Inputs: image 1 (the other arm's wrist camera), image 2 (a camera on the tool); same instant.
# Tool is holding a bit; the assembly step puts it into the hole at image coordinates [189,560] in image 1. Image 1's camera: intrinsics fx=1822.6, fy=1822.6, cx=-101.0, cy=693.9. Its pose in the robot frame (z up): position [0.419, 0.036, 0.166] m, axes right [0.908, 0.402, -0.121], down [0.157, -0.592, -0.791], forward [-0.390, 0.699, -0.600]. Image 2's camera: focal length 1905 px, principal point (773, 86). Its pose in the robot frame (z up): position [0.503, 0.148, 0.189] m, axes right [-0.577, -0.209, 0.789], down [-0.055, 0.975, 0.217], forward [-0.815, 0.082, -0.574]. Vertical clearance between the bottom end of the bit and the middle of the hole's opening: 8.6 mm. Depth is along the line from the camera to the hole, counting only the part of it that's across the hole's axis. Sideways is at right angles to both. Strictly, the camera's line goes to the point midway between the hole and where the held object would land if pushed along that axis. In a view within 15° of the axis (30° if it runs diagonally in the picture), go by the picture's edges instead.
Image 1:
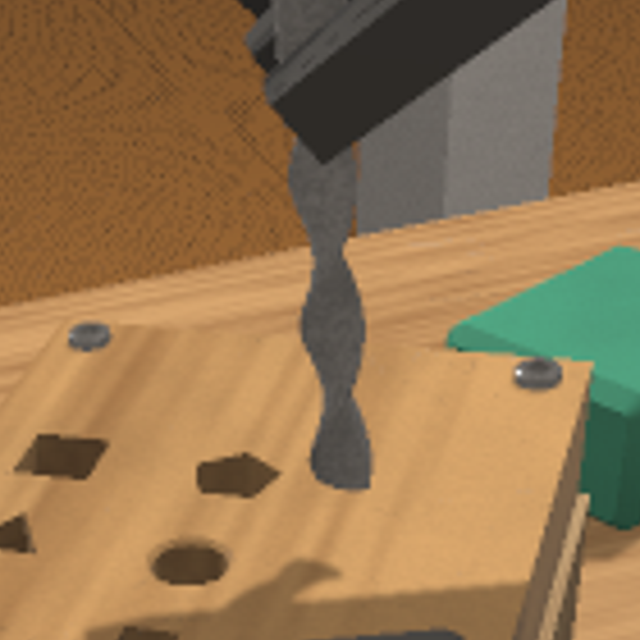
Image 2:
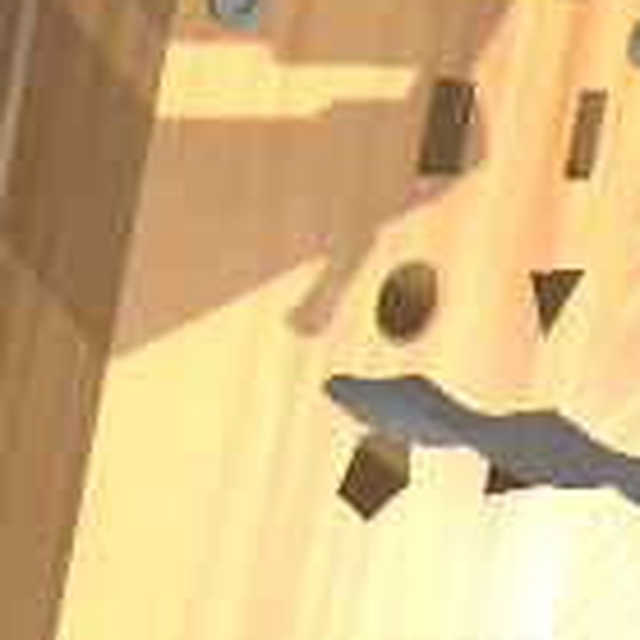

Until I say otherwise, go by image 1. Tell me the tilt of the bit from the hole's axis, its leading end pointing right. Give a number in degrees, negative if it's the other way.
4
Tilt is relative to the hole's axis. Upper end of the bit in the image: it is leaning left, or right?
left
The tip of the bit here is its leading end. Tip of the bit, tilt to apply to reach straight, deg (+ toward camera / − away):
5°
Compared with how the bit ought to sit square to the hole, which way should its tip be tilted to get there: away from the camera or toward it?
Toward it
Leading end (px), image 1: (342, 480)
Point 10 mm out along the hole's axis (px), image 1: (187, 479)
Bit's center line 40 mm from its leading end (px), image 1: (317, 111)
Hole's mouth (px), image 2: (411, 301)
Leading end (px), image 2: (346, 389)
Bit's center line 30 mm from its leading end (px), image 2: (609, 466)
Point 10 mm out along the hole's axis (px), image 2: (482, 330)
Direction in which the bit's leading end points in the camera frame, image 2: [-0.84, -0.13, 0.53]
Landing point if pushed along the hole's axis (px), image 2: (284, 361)
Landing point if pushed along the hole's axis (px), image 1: (340, 551)
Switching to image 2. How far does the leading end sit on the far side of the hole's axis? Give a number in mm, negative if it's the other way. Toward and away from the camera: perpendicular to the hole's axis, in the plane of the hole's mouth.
-12.0
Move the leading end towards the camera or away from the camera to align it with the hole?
Away
